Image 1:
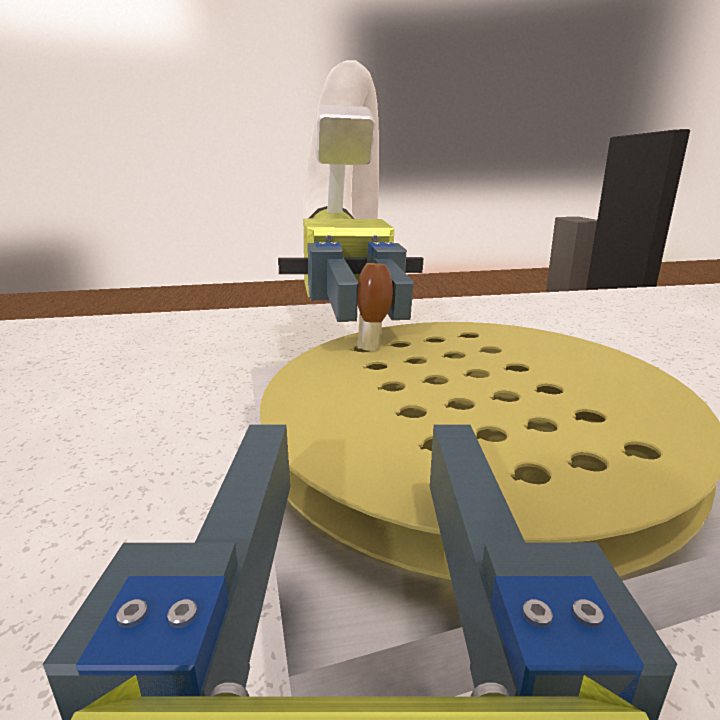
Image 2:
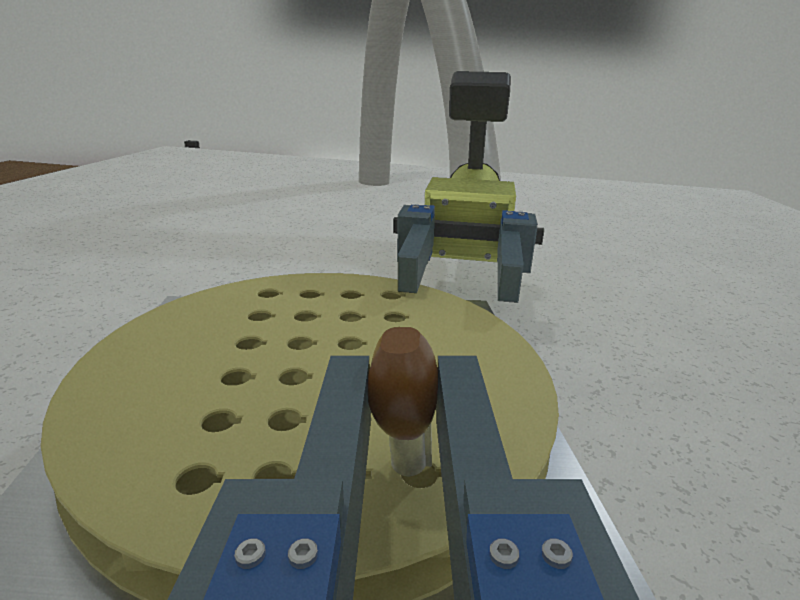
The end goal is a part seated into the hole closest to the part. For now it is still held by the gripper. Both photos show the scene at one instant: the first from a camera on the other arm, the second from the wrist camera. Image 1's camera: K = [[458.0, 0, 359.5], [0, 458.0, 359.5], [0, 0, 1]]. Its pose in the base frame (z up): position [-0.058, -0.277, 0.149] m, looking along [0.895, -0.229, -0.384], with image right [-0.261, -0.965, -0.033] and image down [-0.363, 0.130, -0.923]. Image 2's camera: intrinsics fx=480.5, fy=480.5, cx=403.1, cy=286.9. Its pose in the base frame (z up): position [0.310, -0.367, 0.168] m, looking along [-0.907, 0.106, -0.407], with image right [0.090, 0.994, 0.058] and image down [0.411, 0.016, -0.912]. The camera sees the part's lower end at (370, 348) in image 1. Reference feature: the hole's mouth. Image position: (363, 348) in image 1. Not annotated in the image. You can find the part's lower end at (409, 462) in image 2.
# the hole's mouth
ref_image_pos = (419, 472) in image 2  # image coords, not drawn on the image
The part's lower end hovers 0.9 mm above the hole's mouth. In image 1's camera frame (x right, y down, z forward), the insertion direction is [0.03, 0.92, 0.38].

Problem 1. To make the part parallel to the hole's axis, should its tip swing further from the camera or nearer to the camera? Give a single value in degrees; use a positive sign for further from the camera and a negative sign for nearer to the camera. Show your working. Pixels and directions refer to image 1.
If it were straight, the part would be seen about 69° from end-on
It's seen about 75° from end-on
Its top leans 75 - 69 = 6° further from the camera, so its tip points nearer to the camera
=> 6
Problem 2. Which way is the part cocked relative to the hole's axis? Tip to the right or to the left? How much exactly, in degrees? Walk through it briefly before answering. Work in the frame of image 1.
Tip at (370, 348)
30 mm back along its center line: (373, 298)
If it were straight, that would be at (369, 299)
The difference has a component of 4.9 px to the right
At about 1.73 px/mm, that's 4.9 / 1.73 = 2.8 mm
Its top leans asin(2.8 / 30) = 5° that way, so its tip points to the left
=> Left, 5°
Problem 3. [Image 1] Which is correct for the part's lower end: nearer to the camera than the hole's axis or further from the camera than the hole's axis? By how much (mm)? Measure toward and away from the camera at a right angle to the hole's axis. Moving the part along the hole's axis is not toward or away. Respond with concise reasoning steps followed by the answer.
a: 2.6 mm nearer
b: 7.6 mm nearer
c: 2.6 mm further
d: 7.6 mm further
Image 1: tip at (370, 348), hole at (363, 348)
Image 2: tip at (409, 462), hole at (419, 472)
Let g be the gap along the axis, d the offset away from image 1's camera, and s the offset to the right in image 1
s ≈ 3.9 mm
In image 1 it looks -0.1 mm out along the axis: 0.93 g + 0.36 d = -0.1
In image 2 it looks 2.7 mm out along the axis: 0.71 g - 0.7 d + 0.05 s = 2.7
Solving: g = 0.9 mm, d = -2.6 mm
=> a
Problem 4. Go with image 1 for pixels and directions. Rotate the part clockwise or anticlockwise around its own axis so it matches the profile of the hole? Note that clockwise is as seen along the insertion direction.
Anticlockwise
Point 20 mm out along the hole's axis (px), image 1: (362, 316)
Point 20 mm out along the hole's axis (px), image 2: (423, 423)
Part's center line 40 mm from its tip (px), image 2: (402, 366)
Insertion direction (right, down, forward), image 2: [-0.06, 0.91, 0.41]
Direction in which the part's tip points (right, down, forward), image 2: [0.05, 0.87, 0.48]
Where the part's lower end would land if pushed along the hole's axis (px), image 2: (408, 464)
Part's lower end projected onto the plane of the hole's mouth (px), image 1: (370, 349)
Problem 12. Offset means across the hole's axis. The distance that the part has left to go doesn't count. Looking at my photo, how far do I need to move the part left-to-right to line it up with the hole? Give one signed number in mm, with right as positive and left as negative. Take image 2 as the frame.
+3.7 mm
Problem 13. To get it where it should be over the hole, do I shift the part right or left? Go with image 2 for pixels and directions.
right
